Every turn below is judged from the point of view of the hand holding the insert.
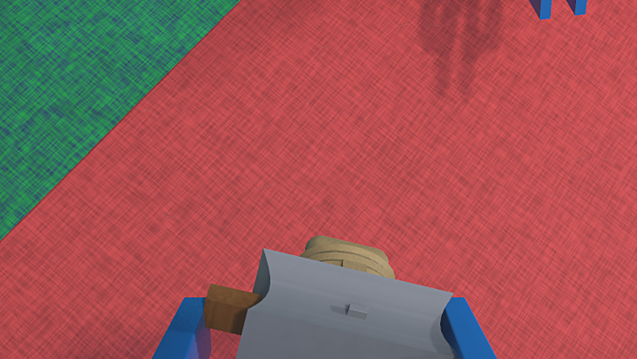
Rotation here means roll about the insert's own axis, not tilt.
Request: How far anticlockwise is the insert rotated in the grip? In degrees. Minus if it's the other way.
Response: -13.8
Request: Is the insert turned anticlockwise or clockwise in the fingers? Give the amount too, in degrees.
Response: 13.8° clockwise
